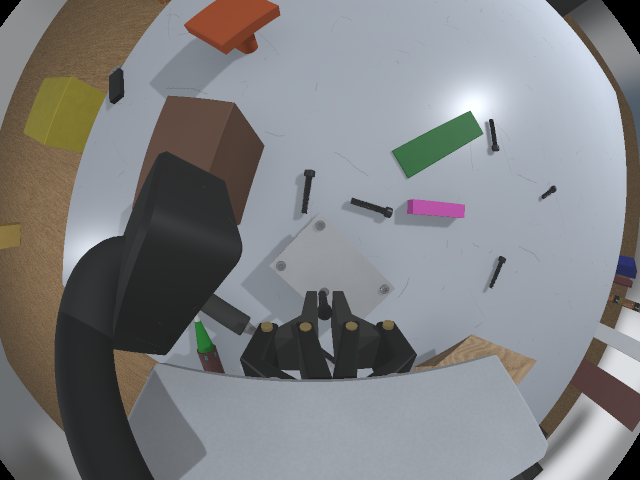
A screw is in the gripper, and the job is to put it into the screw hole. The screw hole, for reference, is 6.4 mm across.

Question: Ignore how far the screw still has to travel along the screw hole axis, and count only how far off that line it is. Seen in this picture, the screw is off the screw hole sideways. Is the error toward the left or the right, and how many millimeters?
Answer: Toward the left, 1.5 mm

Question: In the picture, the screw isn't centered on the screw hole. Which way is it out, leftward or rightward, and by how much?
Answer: Leftward, 1.5 mm

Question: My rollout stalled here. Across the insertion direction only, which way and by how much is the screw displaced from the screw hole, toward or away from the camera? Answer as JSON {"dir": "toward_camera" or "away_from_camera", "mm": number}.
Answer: {"dir": "toward_camera", "mm": 1.2}

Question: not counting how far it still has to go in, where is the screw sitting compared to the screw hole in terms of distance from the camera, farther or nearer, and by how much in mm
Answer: nearer, 1.2 mm

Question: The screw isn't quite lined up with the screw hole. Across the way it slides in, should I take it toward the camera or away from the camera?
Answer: away
